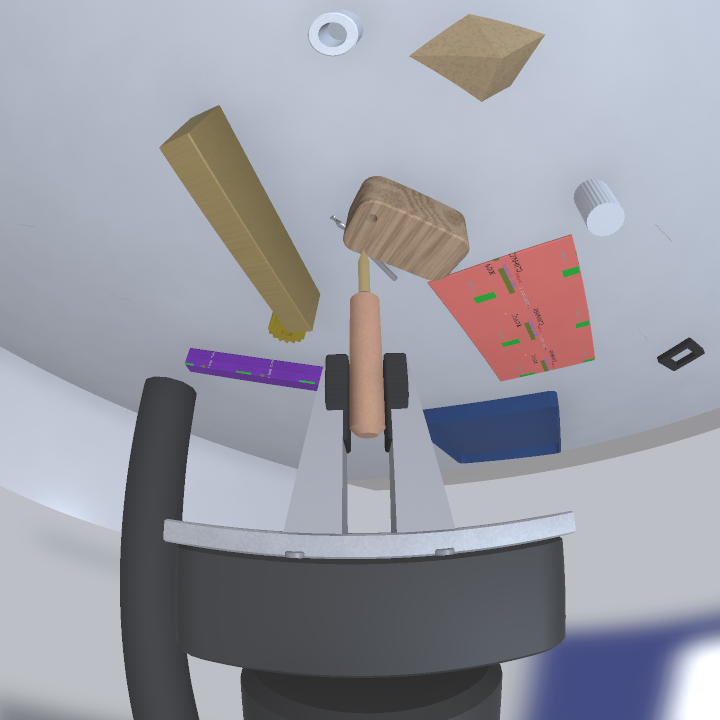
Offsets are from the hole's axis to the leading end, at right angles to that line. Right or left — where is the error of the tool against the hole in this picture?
Left
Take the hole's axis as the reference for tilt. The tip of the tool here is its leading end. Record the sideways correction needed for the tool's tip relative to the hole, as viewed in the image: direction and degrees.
Right, 7°
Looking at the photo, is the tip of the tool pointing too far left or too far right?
It's pointing too far left.
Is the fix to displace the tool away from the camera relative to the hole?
Yes
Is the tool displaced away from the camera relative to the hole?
No
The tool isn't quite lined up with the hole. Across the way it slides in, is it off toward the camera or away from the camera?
toward
